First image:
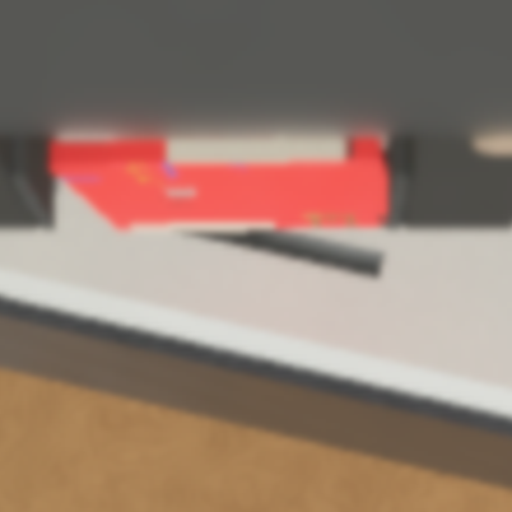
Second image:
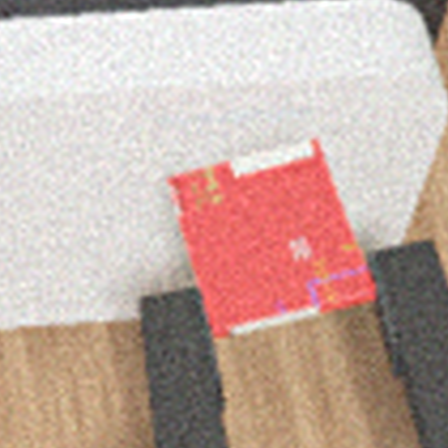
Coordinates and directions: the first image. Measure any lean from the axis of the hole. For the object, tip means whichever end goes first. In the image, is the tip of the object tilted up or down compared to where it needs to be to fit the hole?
up
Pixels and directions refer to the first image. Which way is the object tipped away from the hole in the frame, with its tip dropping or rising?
rising
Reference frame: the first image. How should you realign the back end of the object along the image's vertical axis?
Tilt it up
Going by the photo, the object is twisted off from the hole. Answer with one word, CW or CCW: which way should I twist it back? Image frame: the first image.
CW
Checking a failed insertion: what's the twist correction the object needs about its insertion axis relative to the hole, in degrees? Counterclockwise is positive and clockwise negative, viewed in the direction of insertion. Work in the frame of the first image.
-13°
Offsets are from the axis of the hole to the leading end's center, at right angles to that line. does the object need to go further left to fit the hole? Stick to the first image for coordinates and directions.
yes
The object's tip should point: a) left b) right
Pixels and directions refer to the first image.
a
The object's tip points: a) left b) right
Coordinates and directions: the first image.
b
